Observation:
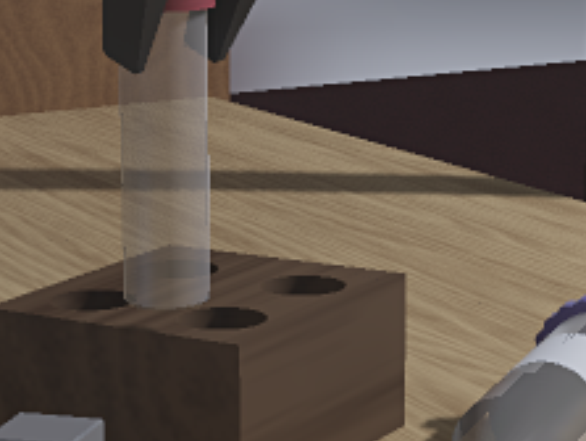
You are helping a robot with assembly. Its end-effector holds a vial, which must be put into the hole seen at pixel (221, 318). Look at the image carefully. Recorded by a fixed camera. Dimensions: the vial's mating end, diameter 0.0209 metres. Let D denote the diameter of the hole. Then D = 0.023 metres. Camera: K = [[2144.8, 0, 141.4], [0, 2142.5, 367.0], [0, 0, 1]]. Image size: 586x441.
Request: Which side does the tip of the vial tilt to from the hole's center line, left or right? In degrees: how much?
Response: Left, 1 degree
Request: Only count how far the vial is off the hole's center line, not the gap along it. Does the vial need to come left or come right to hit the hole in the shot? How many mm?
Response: Right, 13.6 mm
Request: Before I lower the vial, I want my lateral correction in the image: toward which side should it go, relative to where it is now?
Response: The right.
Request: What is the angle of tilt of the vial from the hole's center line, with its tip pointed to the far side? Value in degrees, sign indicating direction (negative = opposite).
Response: 1
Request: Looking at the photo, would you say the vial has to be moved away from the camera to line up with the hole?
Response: Yes
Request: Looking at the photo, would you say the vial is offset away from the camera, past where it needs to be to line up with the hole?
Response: No
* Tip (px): (166, 300)
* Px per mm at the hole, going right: 4.0
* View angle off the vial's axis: 75 degrees
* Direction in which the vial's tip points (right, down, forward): [0.02, 0.96, 0.29]
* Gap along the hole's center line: 8.5 mm
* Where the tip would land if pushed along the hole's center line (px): (167, 334)
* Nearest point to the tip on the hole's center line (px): (221, 285)
